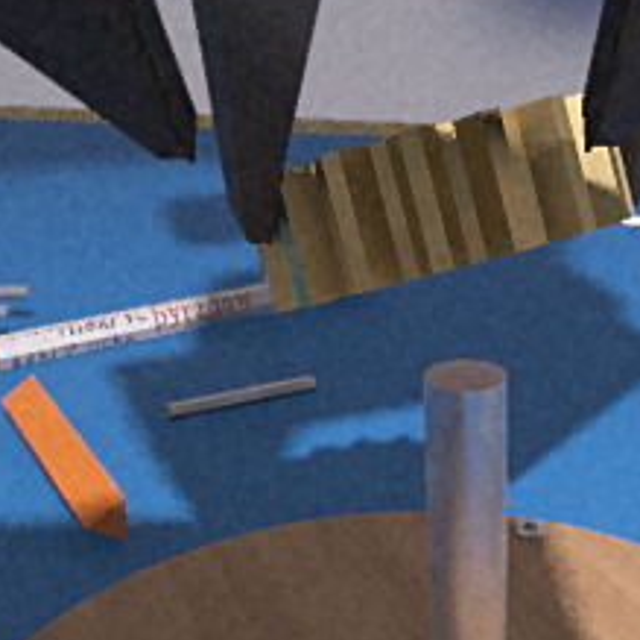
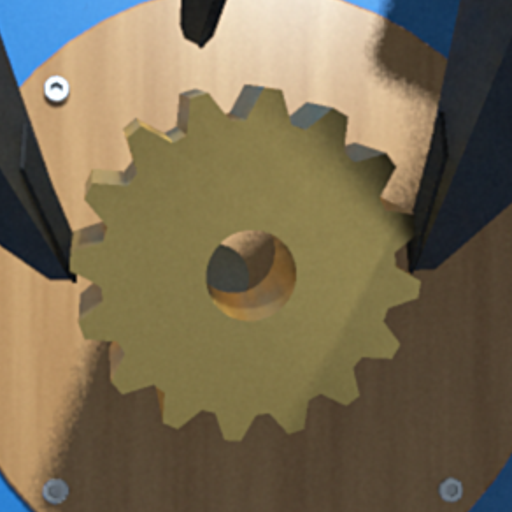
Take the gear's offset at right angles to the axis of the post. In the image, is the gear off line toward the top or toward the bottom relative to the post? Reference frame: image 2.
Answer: Toward the top
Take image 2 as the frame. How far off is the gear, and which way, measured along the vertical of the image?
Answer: 1.7 mm toward the top
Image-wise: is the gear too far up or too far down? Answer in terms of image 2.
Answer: Too far up
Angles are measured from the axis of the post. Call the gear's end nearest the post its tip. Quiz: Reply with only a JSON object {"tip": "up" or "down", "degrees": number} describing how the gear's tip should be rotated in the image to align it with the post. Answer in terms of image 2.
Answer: {"tip": "down", "degrees": 20}
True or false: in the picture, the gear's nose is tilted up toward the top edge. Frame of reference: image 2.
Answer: True
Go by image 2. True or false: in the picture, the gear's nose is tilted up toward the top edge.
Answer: True
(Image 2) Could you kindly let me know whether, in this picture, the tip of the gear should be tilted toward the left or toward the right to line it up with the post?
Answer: The tip should be tilted toward the right.
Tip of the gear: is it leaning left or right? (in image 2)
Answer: Left.
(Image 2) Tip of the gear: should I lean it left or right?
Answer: Right.
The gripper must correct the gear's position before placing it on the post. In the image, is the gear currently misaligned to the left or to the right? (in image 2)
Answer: To the right
